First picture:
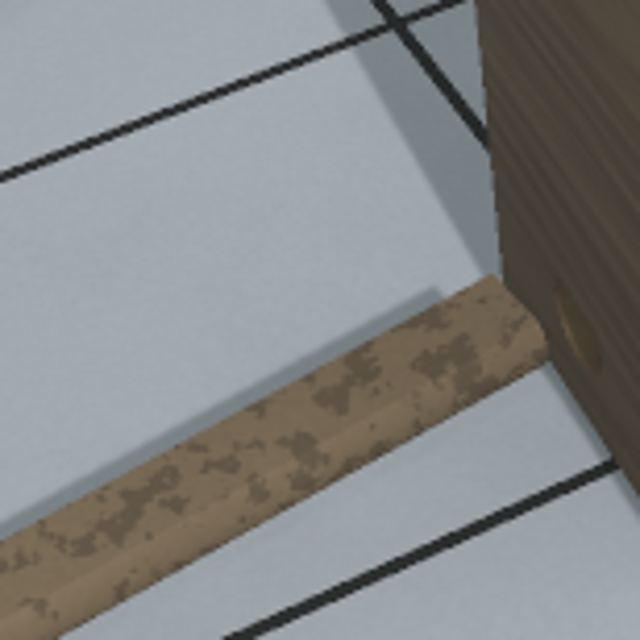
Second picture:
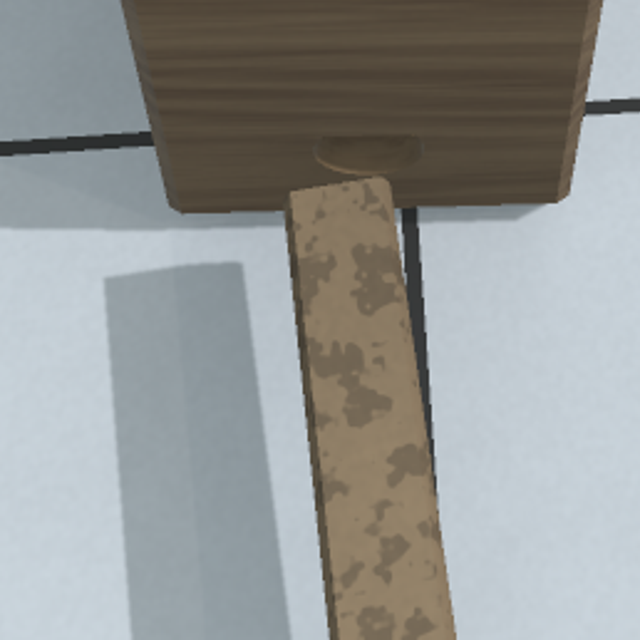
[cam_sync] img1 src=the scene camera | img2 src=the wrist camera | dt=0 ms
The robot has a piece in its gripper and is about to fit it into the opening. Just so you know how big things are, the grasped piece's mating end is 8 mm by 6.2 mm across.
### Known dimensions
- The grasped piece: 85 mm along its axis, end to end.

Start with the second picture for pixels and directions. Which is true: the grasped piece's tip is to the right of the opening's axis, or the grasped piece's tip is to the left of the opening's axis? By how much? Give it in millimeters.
Left, 2.4 mm

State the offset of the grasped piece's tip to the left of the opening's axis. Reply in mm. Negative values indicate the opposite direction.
2.4

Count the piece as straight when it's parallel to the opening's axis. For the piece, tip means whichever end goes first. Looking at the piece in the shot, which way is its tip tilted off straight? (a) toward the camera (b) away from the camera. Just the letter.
a
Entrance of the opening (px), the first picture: (577, 324)
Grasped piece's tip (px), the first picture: (518, 318)
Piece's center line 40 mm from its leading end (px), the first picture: (37, 584)
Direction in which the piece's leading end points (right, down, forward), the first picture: [0.82, -0.45, 0.36]
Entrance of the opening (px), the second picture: (369, 150)
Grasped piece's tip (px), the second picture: (337, 196)
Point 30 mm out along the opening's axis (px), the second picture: (369, 586)
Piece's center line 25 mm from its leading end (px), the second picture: (383, 563)
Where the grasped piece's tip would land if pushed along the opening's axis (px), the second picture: (337, 148)
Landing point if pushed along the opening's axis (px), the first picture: (564, 300)

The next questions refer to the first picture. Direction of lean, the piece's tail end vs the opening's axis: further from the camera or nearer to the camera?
Nearer

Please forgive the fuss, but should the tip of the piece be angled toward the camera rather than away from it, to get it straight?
Yes
